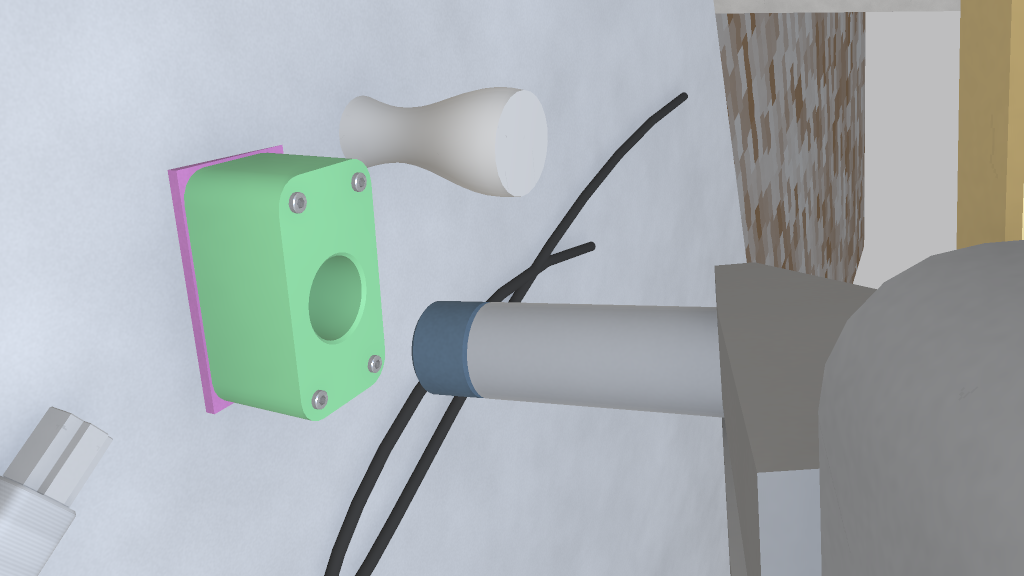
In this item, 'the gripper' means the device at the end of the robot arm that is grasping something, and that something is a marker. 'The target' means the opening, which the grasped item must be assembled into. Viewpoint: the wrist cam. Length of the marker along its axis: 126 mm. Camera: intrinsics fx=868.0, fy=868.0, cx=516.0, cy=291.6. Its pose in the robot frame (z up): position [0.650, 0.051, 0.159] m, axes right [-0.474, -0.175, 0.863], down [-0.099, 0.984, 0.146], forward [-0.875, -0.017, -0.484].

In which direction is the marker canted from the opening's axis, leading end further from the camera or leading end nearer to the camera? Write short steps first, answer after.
If it were straight, the marker would be seen about 60° from end-on
It's seen about 58° from end-on
Its back end leans 60 - 58 = 2° nearer to the camera, so its leading end points further from the camera
So: Further
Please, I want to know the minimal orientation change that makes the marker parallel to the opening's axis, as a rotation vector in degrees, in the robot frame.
[-6, -2, 0]
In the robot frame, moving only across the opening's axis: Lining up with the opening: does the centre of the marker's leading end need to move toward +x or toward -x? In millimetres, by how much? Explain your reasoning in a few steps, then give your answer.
Move toward the bottom of the picture ≈ -6.8 mm, along [0.03, 1.00, 0.03]
Move further from the camera ≈ 14.9 mm, along [-1.00, 0.03, -0.07]
x: -6.8 × 0.03 + 14.9 × -1.0 = -15.1 mm
So: -x, 15.1 mm
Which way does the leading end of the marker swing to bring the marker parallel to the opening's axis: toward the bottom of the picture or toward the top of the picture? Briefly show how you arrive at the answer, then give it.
Leading end at [434, 347]
50 mm back along its center line: [684, 360]
If it were straight, that would be at [685, 391]
The difference has a component of 30.6 px toward the top of the picture
At about 5.88 px/mm, that's 30.6 / 5.88 = 5.2 mm
Its back end leans asin(5.2 / 50) = 6° that way, so its leading end points toward the bottom of the picture
So: Up
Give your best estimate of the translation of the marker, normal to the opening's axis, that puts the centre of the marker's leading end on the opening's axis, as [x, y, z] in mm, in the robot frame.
[-15.0, -6.4, -1.2]
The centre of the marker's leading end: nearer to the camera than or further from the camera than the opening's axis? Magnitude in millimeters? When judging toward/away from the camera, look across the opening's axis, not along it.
Nearer, 14.9 mm
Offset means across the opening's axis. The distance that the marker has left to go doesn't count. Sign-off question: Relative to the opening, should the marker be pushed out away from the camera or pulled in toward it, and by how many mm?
Out away from the camera, 14.9 mm
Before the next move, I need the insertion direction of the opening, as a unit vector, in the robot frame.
[0.07, 0.03, -1.00]
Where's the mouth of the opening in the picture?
[338, 298]
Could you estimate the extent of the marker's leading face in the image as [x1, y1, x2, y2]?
[411, 306, 456, 388]
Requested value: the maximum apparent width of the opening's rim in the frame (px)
86 px
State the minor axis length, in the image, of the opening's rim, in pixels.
52 px
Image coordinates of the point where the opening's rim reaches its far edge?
[363, 303]
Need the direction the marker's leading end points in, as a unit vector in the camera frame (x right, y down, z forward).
[-0.89, -0.02, 0.45]
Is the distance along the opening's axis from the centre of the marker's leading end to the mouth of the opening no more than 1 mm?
No
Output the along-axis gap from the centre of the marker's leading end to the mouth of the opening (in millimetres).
35.5 mm
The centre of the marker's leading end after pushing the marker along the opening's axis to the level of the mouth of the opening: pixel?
[291, 322]
